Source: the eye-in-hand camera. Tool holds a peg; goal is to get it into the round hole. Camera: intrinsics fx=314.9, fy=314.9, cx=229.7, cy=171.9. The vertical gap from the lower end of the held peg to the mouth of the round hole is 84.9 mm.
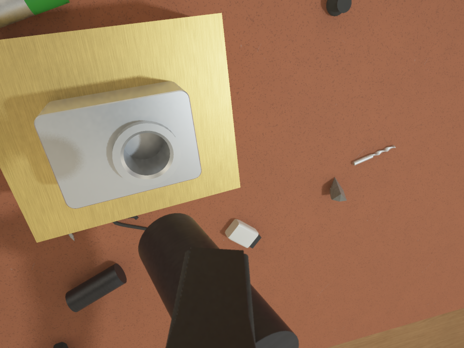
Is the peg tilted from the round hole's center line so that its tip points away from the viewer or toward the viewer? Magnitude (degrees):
3 degrees toward

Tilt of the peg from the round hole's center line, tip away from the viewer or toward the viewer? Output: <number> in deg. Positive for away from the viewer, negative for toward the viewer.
-3

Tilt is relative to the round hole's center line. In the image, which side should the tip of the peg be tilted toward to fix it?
Right

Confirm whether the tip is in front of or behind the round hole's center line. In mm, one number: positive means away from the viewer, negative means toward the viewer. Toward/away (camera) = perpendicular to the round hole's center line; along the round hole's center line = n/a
6.0
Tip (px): [170, 241]
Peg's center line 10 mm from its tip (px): [179, 255]
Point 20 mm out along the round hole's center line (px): [151, 167]
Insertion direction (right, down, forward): [-0.33, -0.40, 0.86]
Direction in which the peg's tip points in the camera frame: [-0.52, -0.37, 0.77]
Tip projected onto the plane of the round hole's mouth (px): [148, 164]
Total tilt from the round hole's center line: 12 degrees
